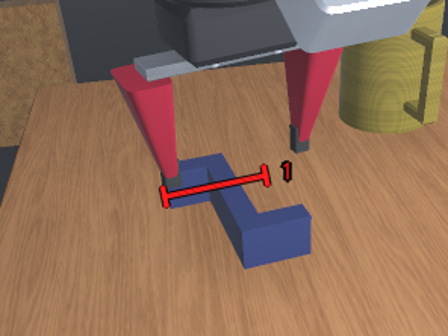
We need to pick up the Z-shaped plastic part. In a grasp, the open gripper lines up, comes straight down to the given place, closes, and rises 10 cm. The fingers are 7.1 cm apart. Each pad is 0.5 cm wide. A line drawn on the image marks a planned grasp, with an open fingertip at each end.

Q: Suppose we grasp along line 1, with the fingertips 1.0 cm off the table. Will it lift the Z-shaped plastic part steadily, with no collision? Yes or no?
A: Yes
